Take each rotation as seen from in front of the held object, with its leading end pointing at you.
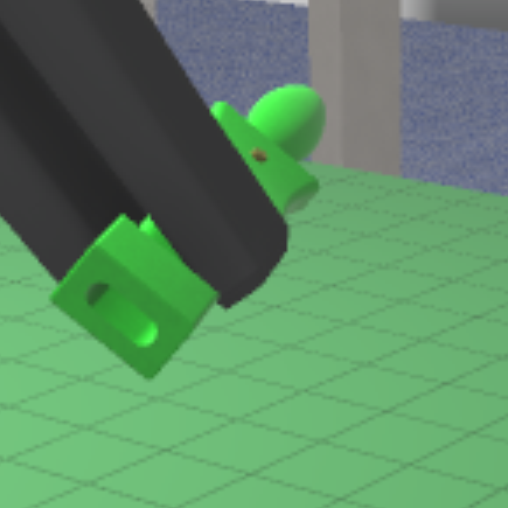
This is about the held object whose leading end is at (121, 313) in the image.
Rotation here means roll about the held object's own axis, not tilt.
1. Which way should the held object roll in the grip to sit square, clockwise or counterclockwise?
Clockwise
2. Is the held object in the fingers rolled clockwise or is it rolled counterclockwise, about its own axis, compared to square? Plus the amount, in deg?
14° counterclockwise
